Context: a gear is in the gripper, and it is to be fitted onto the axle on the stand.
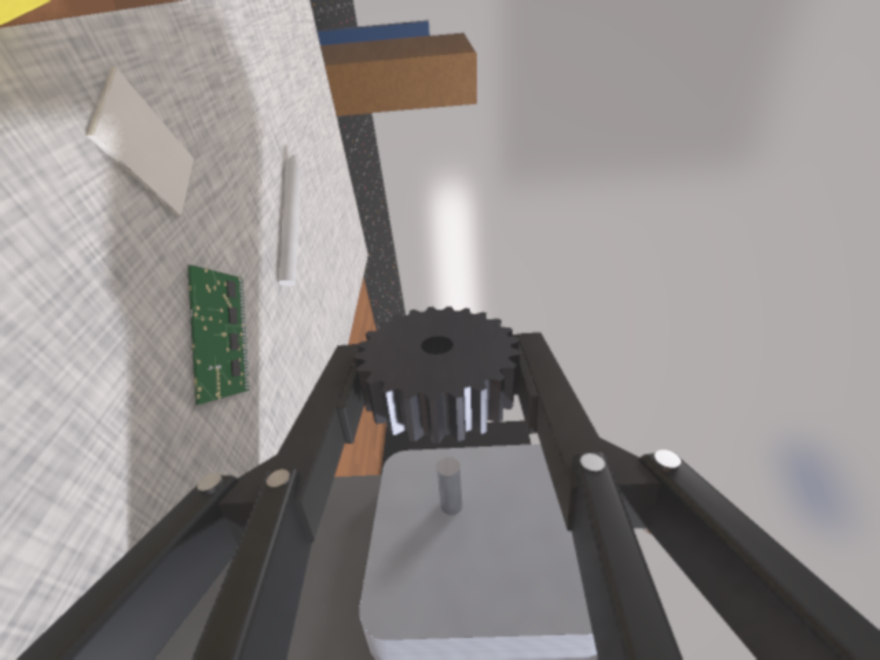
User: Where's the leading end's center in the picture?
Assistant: [439, 384]

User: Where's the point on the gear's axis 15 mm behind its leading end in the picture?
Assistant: [437, 347]

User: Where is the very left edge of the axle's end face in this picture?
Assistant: [436, 467]

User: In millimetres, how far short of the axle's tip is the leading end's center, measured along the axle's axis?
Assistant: 42.7 mm

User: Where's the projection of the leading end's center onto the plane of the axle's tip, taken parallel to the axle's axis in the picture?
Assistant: [447, 472]

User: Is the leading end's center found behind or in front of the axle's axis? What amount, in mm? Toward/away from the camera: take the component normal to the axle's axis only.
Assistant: In front, 3.3 mm

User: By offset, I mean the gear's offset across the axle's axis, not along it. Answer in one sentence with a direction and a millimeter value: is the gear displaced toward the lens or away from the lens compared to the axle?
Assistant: It is displaced 3.3 mm toward the lens.

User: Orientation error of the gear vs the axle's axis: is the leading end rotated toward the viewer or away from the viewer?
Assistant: Away

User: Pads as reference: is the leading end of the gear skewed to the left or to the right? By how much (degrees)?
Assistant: Left, 1°
